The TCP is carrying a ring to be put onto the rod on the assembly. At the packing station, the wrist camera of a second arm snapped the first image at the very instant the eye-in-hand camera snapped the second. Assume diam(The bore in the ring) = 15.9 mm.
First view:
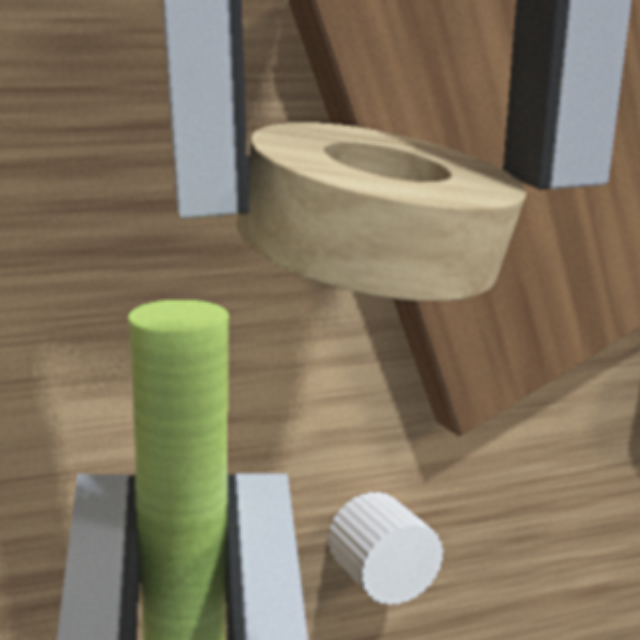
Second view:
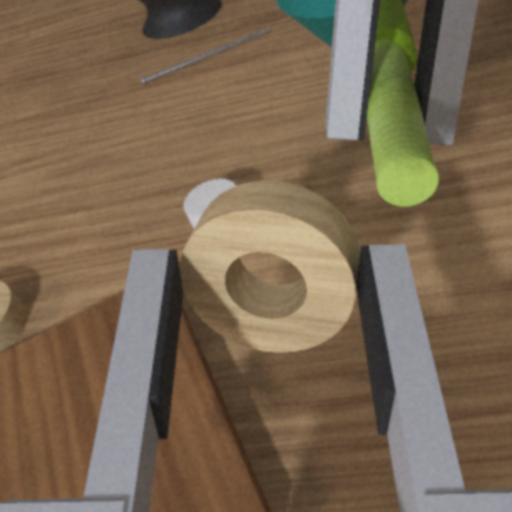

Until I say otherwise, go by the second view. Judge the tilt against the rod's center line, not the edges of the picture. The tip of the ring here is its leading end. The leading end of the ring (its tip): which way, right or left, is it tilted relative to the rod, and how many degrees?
Right, 8.2°
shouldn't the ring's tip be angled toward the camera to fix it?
yes
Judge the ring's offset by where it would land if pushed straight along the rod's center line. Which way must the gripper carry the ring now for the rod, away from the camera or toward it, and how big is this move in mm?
Toward the camera, 12.9 mm.
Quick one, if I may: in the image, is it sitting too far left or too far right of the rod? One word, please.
left
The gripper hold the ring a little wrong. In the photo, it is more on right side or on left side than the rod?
Left side
